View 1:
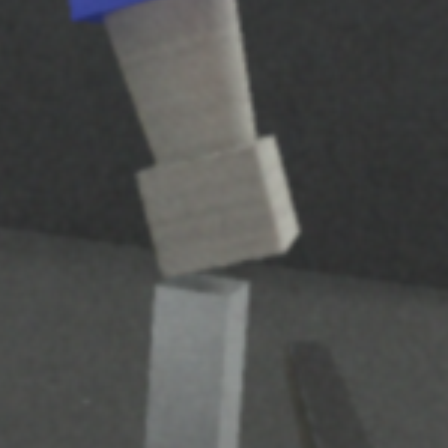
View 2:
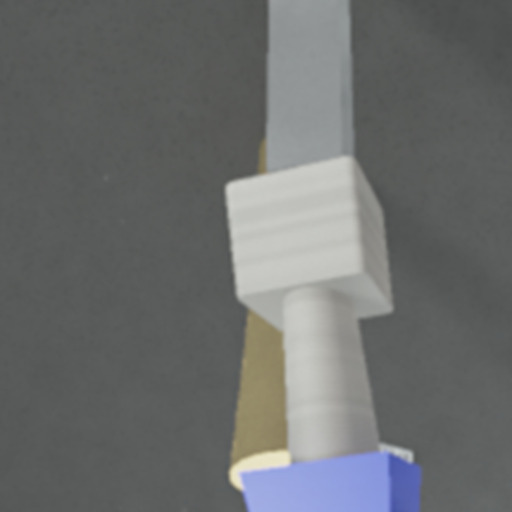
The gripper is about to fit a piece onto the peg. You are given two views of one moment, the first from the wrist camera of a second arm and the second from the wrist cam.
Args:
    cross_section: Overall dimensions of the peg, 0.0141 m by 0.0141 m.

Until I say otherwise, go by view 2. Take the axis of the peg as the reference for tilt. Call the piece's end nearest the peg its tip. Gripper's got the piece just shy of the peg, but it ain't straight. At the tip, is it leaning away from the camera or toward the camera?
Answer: Toward
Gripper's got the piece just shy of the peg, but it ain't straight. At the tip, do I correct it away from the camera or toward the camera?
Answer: Away
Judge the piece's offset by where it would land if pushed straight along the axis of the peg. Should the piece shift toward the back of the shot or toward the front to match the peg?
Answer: Toward the back
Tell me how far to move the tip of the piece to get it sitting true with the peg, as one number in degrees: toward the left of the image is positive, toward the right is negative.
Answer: -5.7°
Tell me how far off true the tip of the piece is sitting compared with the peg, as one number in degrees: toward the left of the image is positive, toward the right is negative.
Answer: 5.7°
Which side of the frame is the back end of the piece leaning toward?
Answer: Right
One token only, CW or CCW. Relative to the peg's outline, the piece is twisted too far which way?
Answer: CCW
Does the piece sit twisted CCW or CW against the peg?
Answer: It sits twisted 6.0° CCW.
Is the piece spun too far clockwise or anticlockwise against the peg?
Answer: anticlockwise
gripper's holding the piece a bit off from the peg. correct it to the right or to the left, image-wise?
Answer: to the right
